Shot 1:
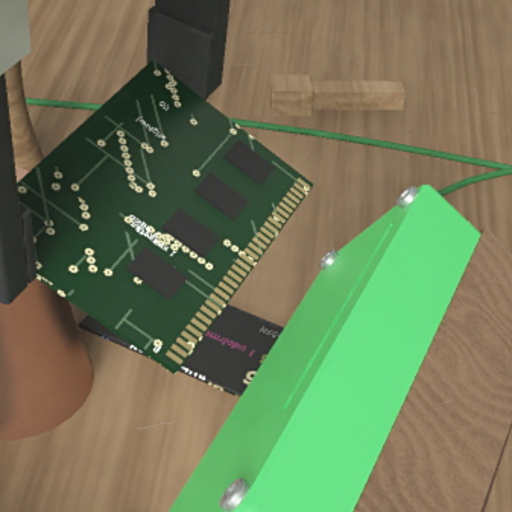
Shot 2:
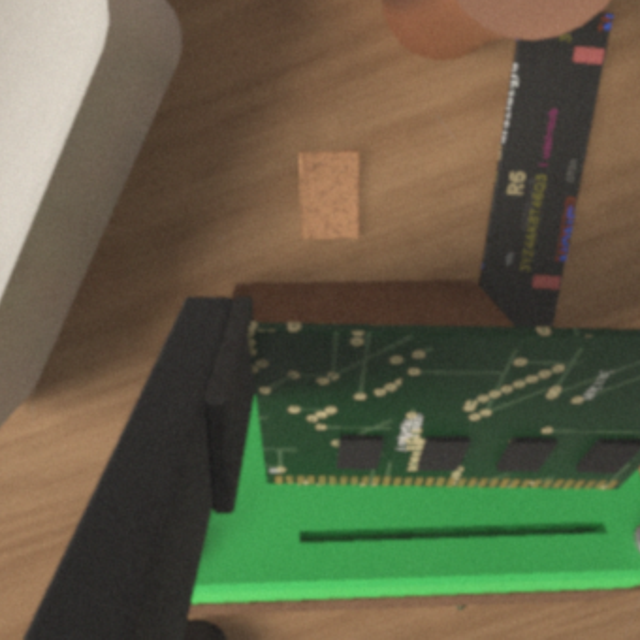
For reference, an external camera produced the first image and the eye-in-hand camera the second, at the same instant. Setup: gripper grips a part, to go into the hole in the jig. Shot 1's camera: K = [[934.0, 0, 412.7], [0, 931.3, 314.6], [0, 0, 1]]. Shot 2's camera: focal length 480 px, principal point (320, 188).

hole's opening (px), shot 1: (343, 306)
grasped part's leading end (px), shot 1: (251, 270)
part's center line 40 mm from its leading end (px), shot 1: (102, 160)
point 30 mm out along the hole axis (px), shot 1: (245, 221)
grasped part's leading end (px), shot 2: (441, 482)
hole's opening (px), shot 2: (453, 532)
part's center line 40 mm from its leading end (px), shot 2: (492, 367)
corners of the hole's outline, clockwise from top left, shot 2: (302, 531), (599, 521), (604, 533), (302, 543)
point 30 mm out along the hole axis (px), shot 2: (490, 498)
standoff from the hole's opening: 21.8 mm
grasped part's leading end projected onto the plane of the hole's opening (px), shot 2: (422, 508)
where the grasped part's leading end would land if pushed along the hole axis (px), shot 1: (322, 331)

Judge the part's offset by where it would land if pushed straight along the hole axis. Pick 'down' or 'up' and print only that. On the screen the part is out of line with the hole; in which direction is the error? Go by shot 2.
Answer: up

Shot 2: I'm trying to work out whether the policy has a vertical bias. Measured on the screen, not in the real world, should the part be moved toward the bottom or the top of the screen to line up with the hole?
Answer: Bottom

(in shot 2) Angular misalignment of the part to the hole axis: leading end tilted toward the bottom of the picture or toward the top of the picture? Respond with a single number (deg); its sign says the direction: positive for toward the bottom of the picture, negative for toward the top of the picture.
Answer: 7

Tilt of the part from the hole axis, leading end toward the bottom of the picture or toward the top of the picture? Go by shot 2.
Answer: down

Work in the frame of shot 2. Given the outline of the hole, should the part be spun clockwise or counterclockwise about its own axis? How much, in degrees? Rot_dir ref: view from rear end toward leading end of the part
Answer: counterclockwise, 2°

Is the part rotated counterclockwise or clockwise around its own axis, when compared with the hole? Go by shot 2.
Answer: clockwise

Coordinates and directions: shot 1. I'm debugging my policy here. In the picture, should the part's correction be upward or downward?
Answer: Upward

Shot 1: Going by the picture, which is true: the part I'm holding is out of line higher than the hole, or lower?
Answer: lower
